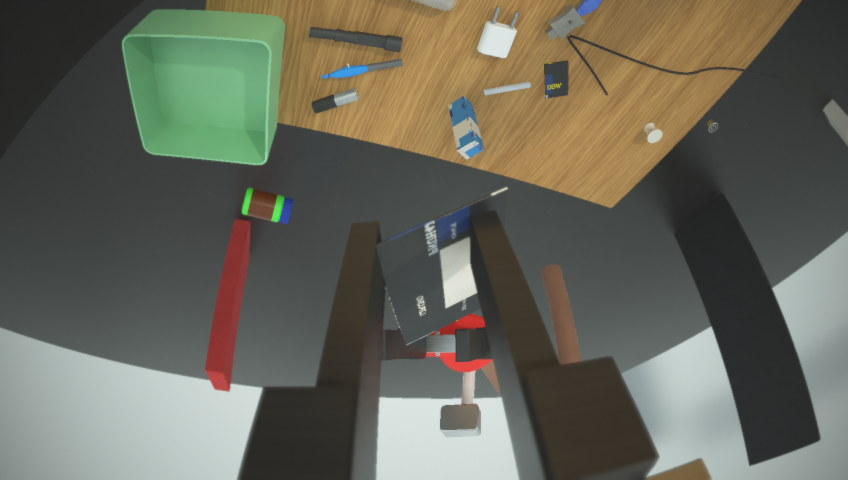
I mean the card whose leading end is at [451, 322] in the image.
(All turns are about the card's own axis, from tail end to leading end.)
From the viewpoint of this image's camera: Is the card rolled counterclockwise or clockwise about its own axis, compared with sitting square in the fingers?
Counterclockwise
